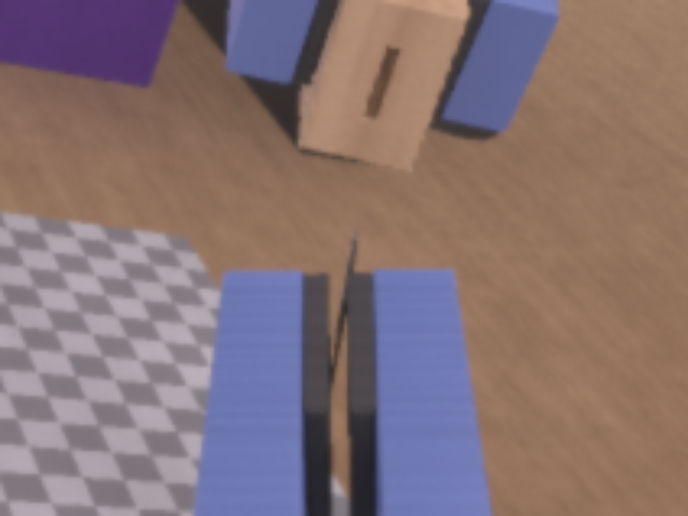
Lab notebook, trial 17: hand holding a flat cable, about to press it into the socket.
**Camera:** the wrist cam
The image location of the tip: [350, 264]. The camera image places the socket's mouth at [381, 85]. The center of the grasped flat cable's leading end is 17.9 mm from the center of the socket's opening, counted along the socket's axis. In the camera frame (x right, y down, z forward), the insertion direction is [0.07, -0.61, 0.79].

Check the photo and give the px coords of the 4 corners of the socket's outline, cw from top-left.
[387, 48], [400, 51], [376, 120], [363, 118]

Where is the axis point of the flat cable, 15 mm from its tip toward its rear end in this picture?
[342, 316]

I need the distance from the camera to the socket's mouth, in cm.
20.0 cm

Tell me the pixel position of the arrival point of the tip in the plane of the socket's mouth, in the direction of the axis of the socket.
[349, 170]

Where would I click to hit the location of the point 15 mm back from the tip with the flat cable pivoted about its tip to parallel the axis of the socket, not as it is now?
[350, 355]

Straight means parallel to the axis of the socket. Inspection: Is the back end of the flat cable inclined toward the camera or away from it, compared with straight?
The back end is inclined 18° toward the camera.

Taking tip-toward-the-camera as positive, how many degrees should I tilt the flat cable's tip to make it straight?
18 degrees

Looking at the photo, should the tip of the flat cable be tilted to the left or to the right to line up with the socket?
To the left.

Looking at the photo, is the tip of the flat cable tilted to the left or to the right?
To the right.

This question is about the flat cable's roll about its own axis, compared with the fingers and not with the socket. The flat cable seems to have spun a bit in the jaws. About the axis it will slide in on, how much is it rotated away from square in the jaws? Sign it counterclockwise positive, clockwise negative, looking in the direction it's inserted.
-11°

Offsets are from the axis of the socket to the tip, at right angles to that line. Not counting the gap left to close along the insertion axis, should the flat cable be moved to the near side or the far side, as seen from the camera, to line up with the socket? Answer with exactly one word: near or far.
near

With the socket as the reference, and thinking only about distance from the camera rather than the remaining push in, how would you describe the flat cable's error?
Further from the camera than the target

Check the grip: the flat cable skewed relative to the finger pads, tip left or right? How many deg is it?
4 deg right
